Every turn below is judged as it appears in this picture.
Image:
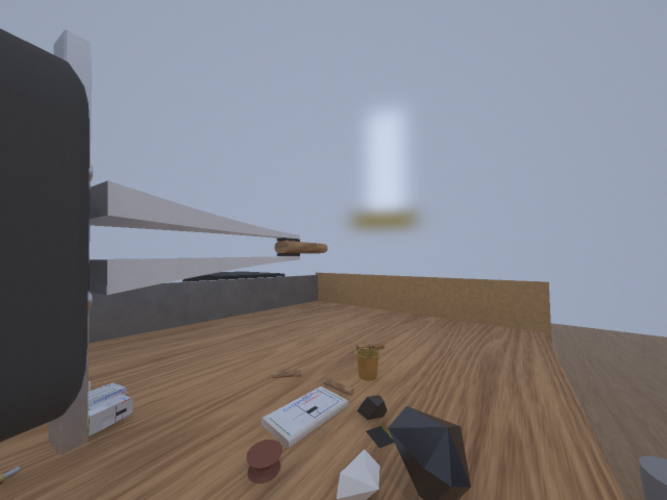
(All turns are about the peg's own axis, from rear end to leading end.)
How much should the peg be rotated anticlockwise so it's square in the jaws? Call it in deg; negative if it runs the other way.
-5.4
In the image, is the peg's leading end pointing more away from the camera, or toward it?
away
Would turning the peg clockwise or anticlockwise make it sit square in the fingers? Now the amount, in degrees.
clockwise, 5.4°
